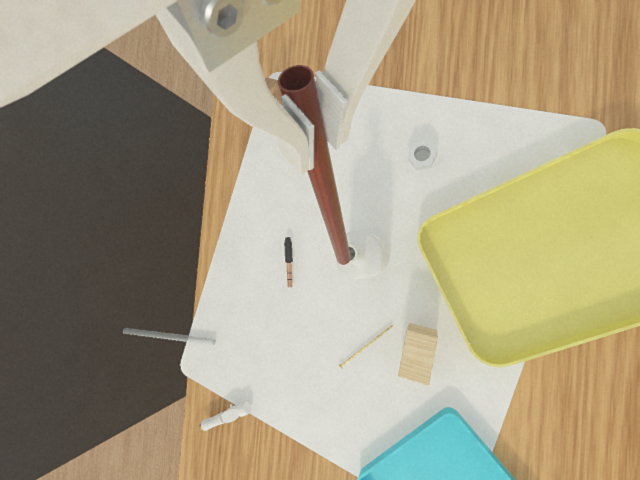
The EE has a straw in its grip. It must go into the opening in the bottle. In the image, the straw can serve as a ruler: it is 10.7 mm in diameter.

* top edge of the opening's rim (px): [348, 246]

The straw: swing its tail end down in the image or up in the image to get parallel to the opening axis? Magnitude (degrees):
down, 19 degrees

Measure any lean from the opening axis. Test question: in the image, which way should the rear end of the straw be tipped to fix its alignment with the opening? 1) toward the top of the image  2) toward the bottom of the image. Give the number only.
2
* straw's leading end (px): [343, 257]
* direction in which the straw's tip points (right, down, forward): [0.16, 0.38, 0.91]
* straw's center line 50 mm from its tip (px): [336, 230]
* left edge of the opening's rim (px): [340, 253]

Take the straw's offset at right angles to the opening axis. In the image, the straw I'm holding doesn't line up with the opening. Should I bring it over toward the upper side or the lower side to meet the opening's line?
upper

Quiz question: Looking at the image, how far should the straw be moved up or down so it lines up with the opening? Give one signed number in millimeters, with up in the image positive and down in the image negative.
+3.7 mm

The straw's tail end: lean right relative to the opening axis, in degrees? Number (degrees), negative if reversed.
9
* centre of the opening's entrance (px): [348, 253]
